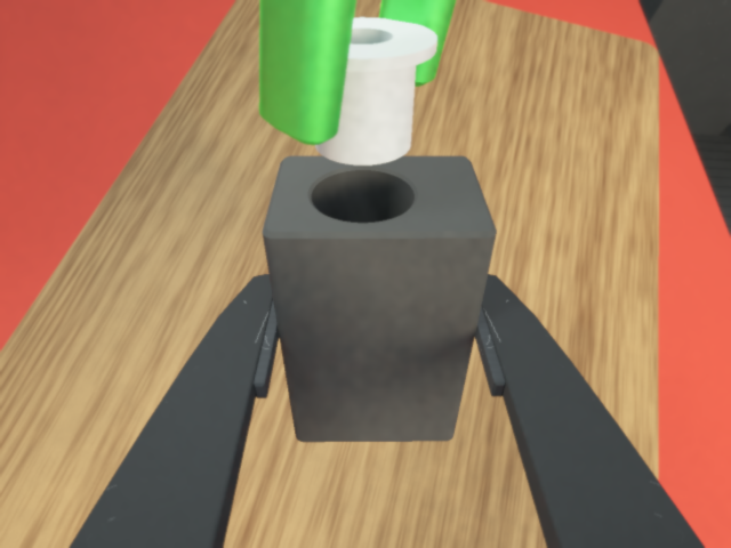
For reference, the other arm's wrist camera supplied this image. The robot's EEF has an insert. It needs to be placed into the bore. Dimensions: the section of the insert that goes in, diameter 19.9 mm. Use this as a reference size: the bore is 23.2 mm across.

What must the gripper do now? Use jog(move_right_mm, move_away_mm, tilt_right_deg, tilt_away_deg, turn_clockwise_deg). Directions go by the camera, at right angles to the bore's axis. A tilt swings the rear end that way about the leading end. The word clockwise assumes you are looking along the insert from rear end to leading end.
jog(0.0, 0.0, 0, 0, 0)
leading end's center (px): (362, 142)
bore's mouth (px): (362, 192)
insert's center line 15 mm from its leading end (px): (362, 67)
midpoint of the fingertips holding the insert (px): (355, 99)
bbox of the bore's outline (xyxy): [311, 167, 414, 220]
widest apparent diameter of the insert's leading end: 96 px
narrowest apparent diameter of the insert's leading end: 42 px
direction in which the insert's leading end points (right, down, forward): [0.00, 0.77, 0.64]
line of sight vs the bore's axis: 59°
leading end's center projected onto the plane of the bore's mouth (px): (362, 192)
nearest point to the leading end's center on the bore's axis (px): (362, 142)
